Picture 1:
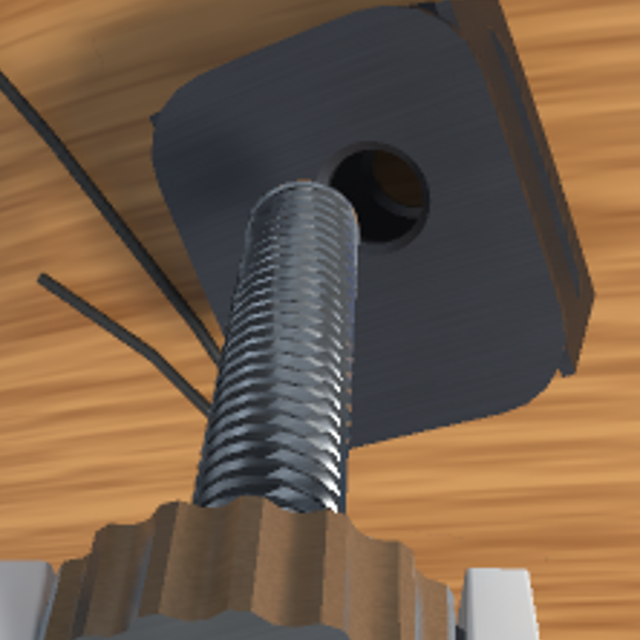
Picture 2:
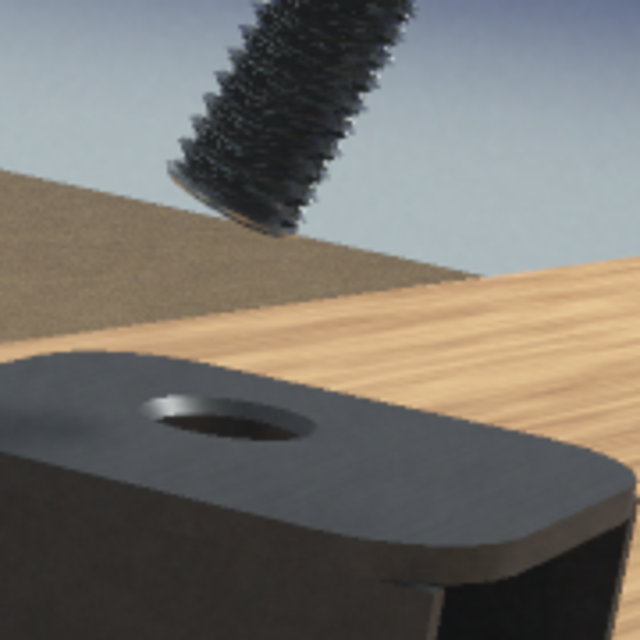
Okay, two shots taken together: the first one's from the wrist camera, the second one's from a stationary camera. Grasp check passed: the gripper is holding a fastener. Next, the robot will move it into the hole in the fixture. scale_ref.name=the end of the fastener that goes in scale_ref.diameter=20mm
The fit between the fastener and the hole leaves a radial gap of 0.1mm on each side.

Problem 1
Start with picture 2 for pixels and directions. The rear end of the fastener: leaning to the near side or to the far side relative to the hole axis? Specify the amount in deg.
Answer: Near side, 2.4 deg
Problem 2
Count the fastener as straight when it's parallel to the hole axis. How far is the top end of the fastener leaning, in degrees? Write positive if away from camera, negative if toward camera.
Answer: -2.4°
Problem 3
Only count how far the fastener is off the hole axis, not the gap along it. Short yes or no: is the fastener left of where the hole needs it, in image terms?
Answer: Yes
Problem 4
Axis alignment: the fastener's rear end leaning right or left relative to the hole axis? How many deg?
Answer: Right, 21.1 deg
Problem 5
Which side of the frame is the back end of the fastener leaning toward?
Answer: Right
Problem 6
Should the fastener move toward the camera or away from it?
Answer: away
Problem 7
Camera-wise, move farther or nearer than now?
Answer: Farther
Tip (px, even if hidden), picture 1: (304, 225)
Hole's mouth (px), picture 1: (371, 198)
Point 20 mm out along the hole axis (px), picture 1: (342, 220)
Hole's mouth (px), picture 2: (229, 417)
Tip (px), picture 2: (229, 204)
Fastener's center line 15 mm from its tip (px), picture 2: (286, 99)
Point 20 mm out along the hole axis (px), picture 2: (250, 269)
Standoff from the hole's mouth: 28.5 mm
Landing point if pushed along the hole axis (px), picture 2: (200, 418)
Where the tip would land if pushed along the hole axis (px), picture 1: (349, 193)
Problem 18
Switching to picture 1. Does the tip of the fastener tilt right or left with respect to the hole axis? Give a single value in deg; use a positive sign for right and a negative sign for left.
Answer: -13.4
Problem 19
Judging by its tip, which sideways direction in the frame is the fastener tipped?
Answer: Left
